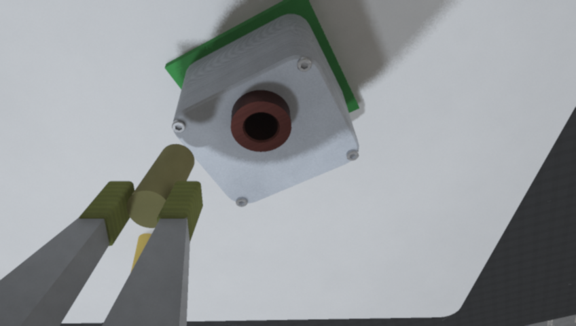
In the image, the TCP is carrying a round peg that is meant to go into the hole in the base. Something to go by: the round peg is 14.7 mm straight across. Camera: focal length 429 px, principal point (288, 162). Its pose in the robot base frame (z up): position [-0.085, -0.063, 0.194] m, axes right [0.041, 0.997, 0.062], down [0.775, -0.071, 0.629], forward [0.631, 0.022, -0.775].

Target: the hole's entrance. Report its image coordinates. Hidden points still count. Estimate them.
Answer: (261, 127)

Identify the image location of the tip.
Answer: (177, 159)

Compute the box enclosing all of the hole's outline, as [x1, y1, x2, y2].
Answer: [244, 113, 277, 141]

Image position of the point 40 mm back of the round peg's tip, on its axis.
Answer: (150, 207)

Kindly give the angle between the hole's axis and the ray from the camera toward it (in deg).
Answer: 34 degrees

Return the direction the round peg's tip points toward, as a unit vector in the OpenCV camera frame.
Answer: [0.00, -0.41, 0.91]

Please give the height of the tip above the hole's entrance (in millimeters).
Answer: 13.7 mm

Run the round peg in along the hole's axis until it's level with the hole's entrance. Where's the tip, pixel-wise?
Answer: (181, 140)

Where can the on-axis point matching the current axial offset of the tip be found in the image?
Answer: (261, 146)

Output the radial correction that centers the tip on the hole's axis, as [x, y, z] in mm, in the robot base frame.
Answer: [-4.1, 36.3, 0.0]

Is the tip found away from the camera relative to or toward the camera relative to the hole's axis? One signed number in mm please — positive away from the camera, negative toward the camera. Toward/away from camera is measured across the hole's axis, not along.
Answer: +11.9

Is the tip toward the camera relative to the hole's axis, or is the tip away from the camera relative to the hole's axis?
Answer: Away

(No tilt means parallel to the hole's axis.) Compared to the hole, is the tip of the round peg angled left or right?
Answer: Right.

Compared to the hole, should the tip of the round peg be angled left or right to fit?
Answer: Left.

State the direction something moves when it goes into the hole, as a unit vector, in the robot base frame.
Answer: [0.00, 0.00, -1.00]

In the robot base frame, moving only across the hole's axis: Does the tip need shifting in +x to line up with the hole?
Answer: No

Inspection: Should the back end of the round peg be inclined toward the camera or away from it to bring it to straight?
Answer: The back end should be inclined 14° away from the camera.

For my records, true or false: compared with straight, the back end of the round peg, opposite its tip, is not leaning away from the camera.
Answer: True
